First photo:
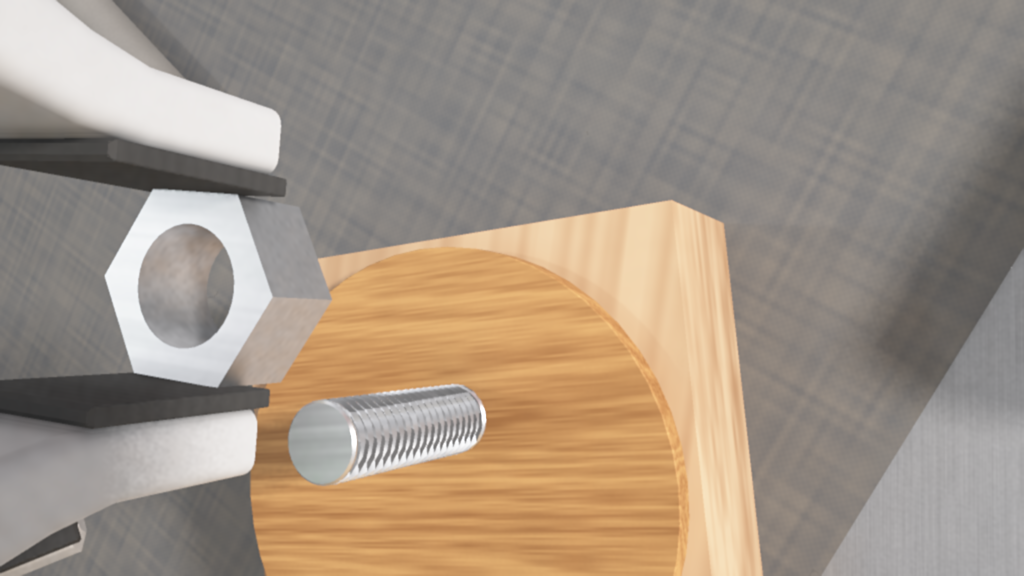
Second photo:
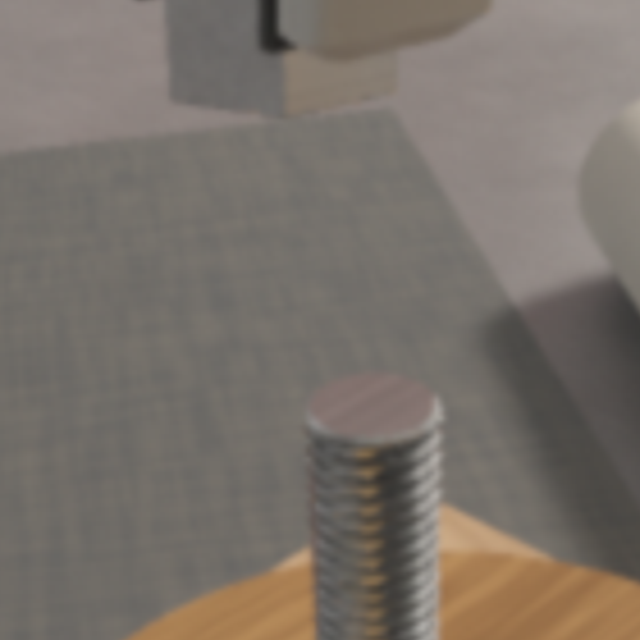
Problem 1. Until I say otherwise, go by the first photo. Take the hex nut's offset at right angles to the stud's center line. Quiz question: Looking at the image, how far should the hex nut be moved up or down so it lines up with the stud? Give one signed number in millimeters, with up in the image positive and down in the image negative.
-19.3 mm

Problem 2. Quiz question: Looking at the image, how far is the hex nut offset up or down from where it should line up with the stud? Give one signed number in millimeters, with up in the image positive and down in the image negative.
+19.3 mm

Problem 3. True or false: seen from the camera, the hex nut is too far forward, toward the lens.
True

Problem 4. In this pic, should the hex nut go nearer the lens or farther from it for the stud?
Farther

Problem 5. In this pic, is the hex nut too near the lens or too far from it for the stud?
Too near

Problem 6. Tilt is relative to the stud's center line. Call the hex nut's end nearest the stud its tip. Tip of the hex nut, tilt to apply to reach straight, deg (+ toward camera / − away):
2.5°

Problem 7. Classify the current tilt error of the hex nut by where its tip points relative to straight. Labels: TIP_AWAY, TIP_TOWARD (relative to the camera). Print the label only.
TIP_AWAY

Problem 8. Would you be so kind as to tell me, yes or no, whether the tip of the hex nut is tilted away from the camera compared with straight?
Yes
